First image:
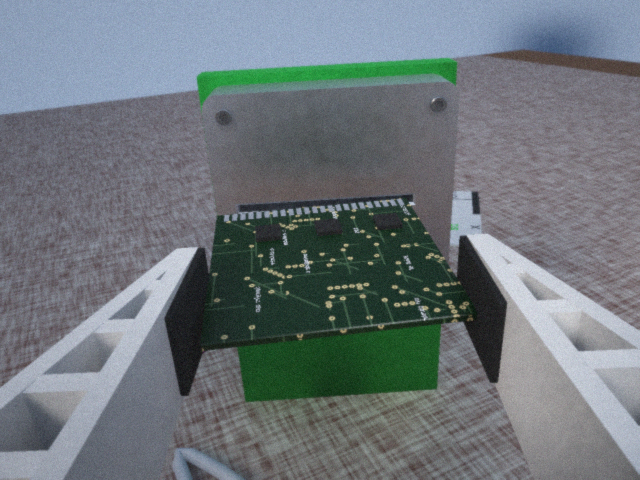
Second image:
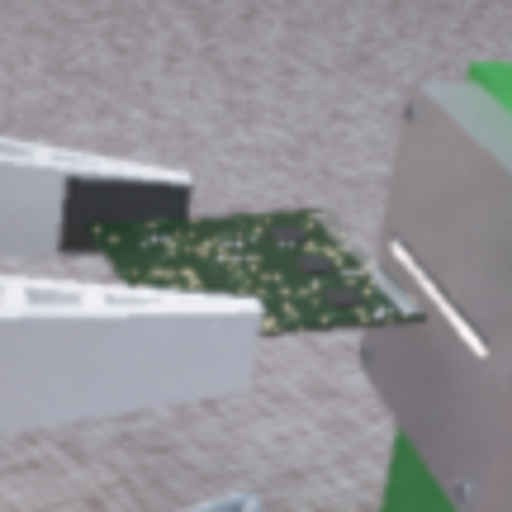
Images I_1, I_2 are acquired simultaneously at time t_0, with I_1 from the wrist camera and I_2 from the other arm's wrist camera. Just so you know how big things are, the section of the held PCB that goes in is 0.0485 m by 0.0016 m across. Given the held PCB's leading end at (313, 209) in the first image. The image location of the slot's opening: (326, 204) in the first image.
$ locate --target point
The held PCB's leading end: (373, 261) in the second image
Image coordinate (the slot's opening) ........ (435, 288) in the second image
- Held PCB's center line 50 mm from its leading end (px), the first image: (342, 332)
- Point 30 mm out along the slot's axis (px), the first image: (332, 254)
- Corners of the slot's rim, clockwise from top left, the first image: (237, 206), (413, 195), (413, 202), (238, 213)
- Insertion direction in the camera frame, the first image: [-0.04, -0.44, 0.90]
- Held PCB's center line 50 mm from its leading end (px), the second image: (121, 281)
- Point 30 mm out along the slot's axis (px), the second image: (286, 288)
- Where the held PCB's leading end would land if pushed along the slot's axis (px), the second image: (432, 261)
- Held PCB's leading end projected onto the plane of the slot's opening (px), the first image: (311, 192)

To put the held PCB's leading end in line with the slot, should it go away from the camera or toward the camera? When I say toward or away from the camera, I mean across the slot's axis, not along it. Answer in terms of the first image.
Away

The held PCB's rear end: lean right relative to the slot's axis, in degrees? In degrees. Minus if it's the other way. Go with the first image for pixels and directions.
4

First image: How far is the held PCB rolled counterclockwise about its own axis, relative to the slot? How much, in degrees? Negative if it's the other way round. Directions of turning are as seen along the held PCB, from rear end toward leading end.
0

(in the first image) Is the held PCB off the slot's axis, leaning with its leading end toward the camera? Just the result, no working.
Yes

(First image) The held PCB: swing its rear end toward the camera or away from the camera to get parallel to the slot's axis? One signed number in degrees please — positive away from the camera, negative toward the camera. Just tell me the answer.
-3
